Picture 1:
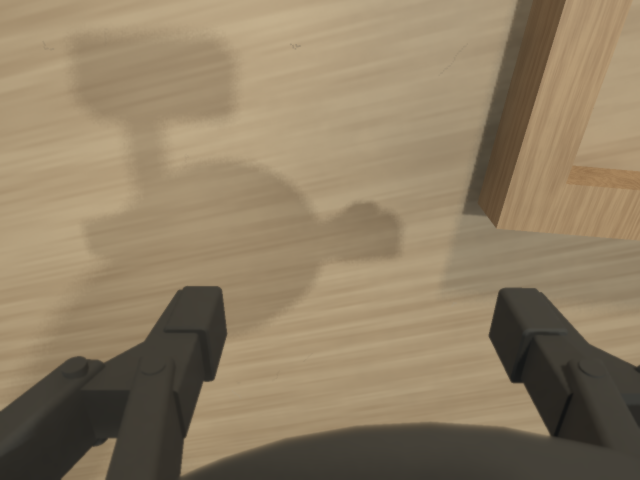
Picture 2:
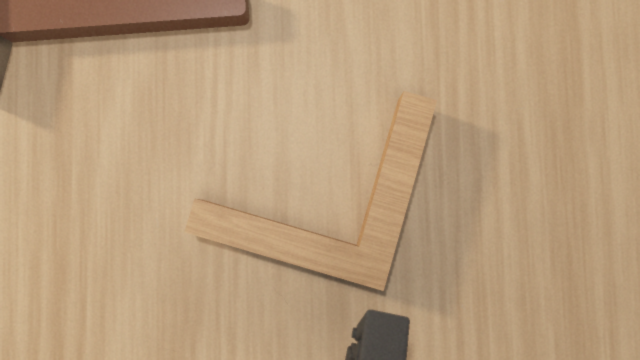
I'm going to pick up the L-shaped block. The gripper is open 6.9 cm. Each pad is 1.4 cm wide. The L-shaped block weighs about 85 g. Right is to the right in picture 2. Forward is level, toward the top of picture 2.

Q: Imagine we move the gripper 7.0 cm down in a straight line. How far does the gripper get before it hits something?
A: All the way
